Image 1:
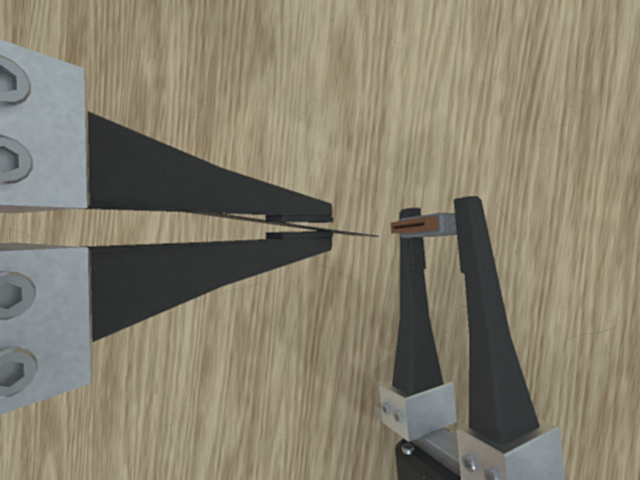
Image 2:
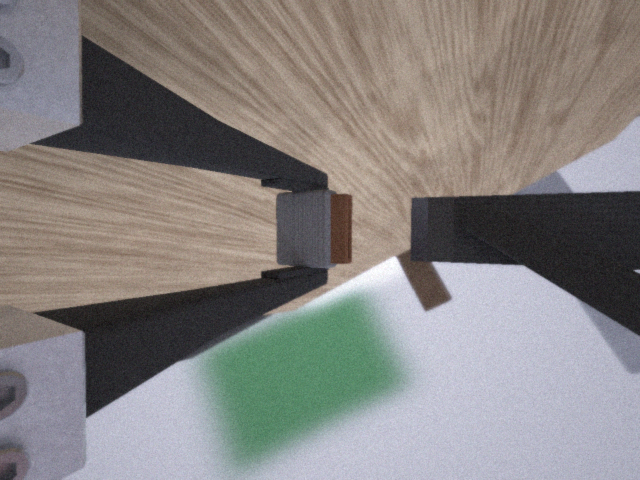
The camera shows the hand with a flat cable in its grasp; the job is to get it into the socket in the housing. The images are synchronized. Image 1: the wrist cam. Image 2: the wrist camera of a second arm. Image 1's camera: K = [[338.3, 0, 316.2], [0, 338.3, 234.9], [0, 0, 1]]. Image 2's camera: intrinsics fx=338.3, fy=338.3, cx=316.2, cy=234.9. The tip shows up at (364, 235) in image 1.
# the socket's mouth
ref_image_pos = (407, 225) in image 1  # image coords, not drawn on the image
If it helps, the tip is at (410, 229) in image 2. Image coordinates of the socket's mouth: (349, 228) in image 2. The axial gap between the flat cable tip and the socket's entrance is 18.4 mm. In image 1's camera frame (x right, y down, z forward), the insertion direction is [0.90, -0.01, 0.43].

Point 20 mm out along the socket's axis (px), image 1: (360, 225)
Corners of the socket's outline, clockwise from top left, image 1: (392, 226), (423, 221), (423, 225), (392, 229)
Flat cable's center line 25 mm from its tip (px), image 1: (296, 226)
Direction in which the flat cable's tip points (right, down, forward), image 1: [0.90, 0.12, 0.42]
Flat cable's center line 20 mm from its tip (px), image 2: (501, 229)
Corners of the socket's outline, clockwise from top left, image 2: (348, 199), (350, 199), (350, 257), (348, 258)
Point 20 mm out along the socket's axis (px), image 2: (420, 229)
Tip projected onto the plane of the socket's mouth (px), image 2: (344, 229)
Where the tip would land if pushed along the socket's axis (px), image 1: (407, 235)
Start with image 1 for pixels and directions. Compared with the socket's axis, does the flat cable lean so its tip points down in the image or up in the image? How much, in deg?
7.6° down
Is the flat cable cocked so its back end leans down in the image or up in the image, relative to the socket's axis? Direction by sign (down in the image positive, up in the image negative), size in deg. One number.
-7.6
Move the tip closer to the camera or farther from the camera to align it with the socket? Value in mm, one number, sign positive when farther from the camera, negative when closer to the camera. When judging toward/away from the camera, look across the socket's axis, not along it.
0.3
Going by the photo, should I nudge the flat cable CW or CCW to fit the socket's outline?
Nudge it 4.7° CCW.
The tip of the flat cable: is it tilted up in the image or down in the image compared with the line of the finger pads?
Down
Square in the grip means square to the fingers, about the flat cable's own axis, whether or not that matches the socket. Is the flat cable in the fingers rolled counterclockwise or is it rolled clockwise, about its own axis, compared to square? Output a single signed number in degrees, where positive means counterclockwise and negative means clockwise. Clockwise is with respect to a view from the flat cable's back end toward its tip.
0.0
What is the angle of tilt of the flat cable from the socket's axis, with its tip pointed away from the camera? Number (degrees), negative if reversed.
-0.3
